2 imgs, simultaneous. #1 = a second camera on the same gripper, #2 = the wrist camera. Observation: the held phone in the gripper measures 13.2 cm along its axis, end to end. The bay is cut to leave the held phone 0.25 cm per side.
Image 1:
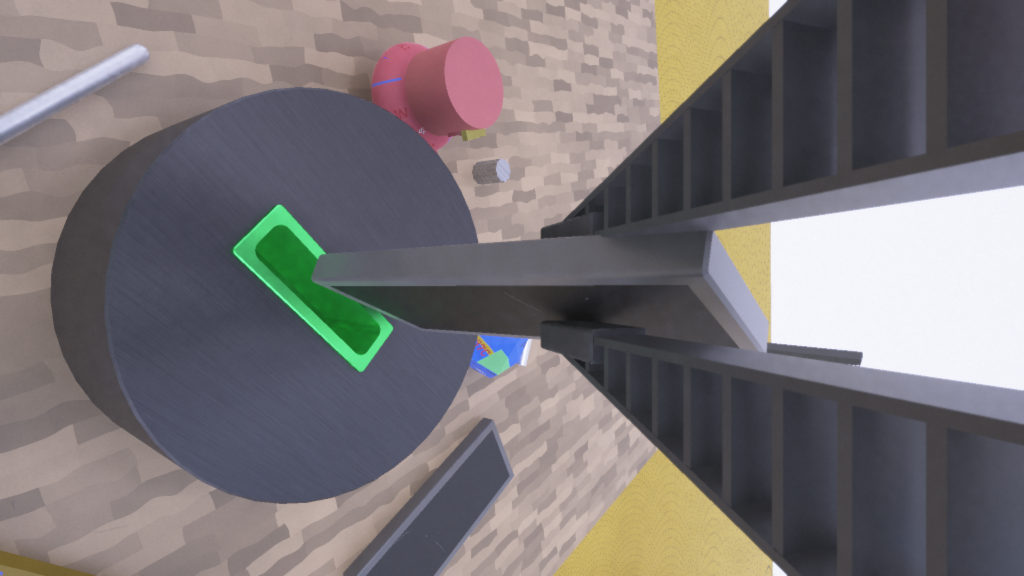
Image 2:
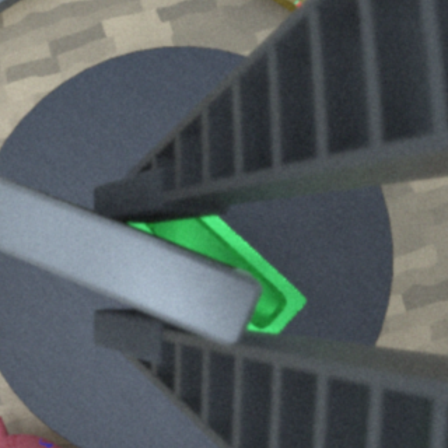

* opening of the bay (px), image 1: (324,294)
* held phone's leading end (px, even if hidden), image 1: (375,296)
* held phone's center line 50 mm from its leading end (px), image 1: (473,297)
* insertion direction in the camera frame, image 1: [-0.78, -0.04, 0.62]
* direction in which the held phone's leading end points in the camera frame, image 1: [-0.79, 0.00, 0.61]
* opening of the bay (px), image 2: (213,258)
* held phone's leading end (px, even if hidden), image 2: (169,256)
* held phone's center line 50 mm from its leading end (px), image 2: (149,254)
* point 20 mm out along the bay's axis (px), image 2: (211,255)
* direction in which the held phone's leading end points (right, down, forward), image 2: [0.27, 0.00, 0.96]
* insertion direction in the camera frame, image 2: [0.26, 0.04, 0.97]
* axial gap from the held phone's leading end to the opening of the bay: 11.6 mm
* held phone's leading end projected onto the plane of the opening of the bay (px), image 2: (172,258)
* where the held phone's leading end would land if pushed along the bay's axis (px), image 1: (357,294)
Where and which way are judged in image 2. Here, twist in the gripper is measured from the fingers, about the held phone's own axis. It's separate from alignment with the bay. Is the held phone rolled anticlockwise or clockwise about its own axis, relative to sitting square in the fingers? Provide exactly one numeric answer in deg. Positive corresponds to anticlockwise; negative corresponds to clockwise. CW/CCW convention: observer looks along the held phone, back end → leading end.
-22
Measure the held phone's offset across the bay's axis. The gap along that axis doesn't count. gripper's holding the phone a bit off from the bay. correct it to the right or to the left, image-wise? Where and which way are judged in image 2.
to the right
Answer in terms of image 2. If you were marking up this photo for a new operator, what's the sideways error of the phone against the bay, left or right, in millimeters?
Left, 14.5 mm
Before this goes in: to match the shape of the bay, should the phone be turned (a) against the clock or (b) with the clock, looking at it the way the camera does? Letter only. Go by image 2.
b
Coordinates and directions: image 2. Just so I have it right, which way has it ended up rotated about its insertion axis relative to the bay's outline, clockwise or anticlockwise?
Anticlockwise
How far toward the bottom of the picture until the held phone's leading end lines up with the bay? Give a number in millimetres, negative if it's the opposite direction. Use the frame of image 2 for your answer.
0.3
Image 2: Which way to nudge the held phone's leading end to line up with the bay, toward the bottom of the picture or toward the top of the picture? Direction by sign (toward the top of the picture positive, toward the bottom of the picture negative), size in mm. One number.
-0.3
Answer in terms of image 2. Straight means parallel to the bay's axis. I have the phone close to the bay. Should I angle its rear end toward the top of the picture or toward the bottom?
Top
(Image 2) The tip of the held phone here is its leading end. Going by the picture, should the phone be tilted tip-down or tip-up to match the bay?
tip-down
